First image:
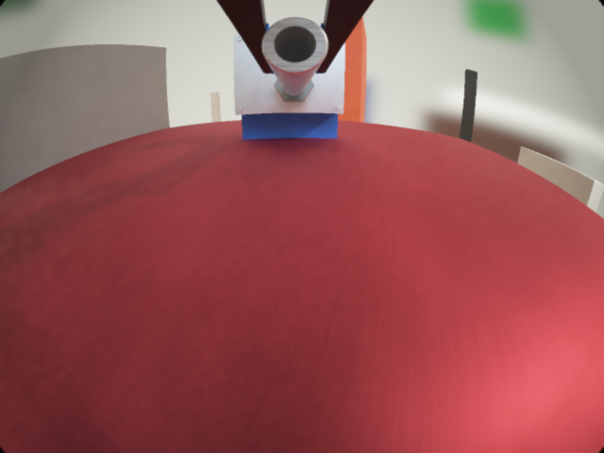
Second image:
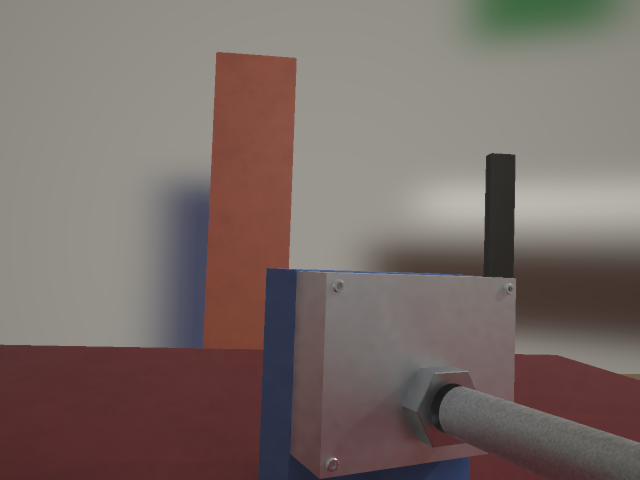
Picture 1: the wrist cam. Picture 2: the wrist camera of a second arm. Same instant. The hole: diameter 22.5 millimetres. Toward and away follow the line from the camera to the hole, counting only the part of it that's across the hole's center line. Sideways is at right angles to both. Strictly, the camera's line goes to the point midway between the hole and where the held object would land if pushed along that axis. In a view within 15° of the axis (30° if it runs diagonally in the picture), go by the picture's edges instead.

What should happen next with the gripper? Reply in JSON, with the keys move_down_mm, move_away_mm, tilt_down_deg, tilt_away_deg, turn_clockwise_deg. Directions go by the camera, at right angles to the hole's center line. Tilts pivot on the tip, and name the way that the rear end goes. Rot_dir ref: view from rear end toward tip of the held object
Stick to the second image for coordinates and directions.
{"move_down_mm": 0.0, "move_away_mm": 0.0, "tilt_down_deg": 0, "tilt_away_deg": 0, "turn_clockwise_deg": 0}
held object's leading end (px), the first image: (294, 84)
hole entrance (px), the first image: (294, 84)
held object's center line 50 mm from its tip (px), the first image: (294, 77)
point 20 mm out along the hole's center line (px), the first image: (294, 82)
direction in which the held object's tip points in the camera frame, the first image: [-0.03, -0.49, 0.87]
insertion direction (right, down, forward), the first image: [-0.03, -0.49, 0.87]
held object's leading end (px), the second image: (459, 411)
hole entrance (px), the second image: (451, 408)
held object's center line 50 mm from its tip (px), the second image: (551, 447)
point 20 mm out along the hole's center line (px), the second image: (482, 420)
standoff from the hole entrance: 5 mm
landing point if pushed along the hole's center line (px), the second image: (451, 408)
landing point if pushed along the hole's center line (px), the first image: (294, 84)
